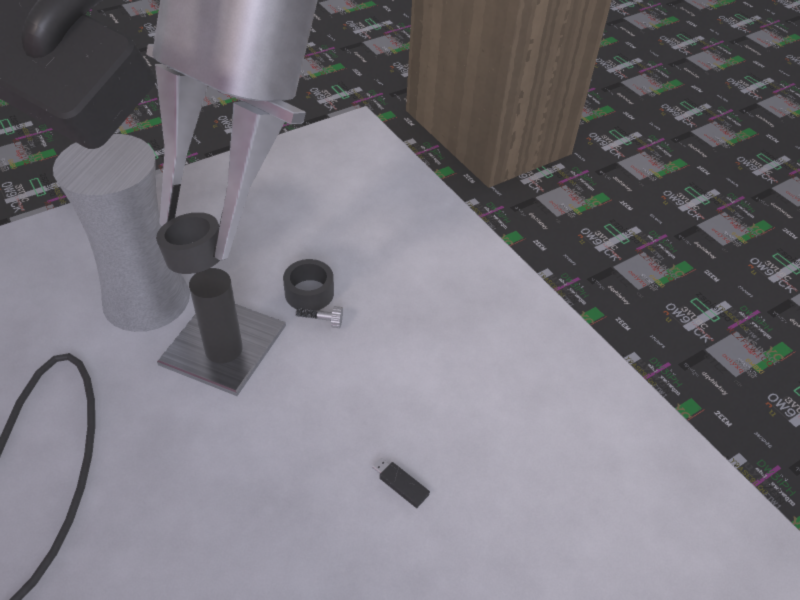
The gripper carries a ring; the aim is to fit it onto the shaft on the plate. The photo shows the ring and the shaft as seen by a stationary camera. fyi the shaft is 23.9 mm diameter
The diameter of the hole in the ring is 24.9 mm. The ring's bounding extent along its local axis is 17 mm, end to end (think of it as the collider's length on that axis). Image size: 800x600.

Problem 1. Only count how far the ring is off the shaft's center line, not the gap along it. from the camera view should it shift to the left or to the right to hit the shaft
to the right

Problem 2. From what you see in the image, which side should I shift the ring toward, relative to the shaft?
The right

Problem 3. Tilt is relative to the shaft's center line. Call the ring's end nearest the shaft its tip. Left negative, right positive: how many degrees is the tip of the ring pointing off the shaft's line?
6.3°

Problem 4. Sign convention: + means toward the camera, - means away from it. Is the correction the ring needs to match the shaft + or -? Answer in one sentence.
The correction is +.

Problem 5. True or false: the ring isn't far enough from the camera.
False

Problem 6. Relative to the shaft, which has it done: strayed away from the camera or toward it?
away

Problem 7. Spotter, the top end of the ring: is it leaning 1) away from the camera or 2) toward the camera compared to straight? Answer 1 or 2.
1

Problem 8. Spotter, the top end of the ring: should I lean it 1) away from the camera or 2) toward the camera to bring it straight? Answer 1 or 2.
2

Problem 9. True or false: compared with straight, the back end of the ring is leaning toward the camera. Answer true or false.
false
